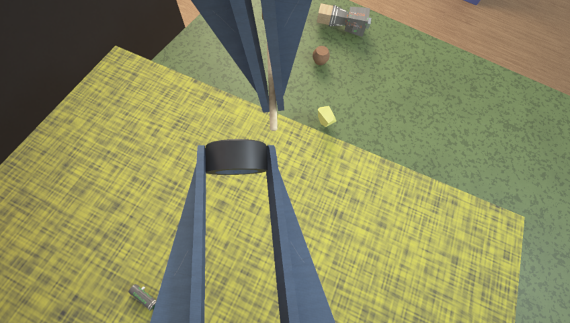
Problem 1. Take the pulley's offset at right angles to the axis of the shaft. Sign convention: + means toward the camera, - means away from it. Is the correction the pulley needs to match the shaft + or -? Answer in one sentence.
The correction is +.
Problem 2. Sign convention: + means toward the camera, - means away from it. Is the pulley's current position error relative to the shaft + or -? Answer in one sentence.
The error is -.
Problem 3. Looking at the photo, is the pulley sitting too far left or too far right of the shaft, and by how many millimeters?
Too far left, 22 mm
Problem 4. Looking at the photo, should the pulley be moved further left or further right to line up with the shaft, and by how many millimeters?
Further right, 22 mm
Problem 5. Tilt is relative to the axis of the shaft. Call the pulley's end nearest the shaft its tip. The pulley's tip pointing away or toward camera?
away
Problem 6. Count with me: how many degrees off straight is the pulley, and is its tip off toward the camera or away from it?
2 degrees, away from the camera.
